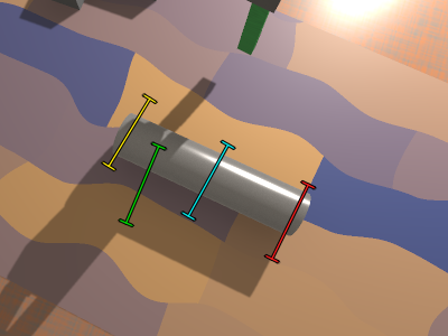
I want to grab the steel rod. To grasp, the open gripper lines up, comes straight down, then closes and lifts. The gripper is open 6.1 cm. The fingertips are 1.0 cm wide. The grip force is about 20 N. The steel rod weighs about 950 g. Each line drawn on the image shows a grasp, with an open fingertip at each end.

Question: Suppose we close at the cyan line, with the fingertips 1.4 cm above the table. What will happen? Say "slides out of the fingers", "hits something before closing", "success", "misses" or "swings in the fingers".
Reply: success
